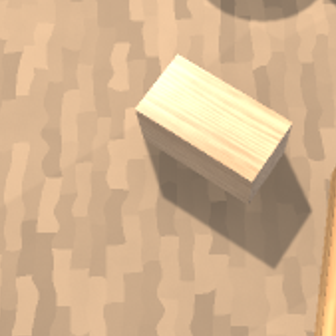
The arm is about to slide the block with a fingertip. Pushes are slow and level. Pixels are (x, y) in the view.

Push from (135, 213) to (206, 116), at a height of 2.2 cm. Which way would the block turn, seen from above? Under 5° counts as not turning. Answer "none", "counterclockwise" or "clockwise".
clockwise
